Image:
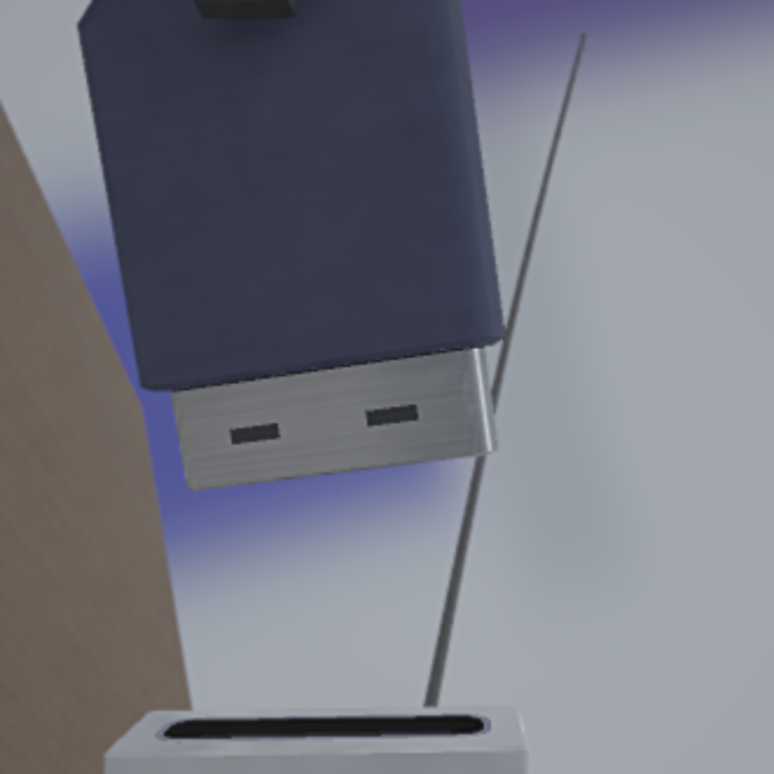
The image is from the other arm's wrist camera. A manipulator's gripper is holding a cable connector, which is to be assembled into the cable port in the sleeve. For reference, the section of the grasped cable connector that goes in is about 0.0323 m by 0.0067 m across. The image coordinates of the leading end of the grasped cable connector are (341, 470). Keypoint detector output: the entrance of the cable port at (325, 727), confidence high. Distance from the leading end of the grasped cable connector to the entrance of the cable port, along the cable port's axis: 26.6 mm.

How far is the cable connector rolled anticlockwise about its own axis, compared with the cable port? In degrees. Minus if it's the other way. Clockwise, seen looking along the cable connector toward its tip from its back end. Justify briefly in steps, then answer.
Across its tip, its midline runs from (195, 488) to (496, 451)
Matched to the cable port, that would run from (182, 492) to (498, 448)
So it's rolled about 13° clockwise
=> -13

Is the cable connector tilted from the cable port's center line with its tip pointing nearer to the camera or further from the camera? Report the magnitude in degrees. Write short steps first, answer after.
If it were straight, the cable connector would be seen about 88° from end-on
It's seen about 86° from end-on
Its back end leans 88 - 86 = 2° nearer to the camera, so its tip points further from the camera
=> further, 2°

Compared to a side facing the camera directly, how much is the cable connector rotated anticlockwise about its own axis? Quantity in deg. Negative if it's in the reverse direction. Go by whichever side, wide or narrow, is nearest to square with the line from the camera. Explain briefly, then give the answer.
Across its tip, its midline runs from (195, 488) to (496, 451)
Square to the camera, that would run from (178, 494) to (496, 447)
So it's rolled about 19° clockwise
=> -19
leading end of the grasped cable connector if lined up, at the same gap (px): (322, 470)
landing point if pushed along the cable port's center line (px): (344, 729)
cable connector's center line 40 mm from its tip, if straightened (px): (335, 67)
